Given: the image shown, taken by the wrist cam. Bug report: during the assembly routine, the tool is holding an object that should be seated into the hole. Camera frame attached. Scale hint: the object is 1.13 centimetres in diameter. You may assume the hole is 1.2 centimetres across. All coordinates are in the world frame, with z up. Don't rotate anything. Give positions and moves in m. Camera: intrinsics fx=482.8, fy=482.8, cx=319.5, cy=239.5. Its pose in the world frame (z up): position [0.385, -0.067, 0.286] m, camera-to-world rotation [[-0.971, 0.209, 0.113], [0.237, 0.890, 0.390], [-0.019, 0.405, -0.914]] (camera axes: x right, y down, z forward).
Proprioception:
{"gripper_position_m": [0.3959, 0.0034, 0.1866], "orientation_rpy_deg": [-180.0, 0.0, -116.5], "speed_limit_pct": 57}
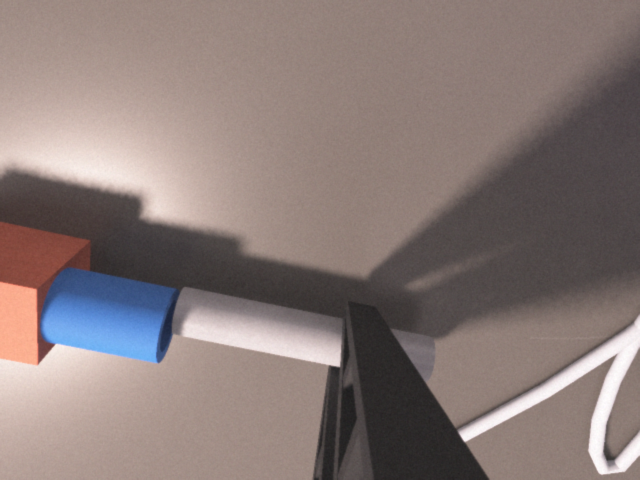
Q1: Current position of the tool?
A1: [0.3959, 0.0034, 0.1866]
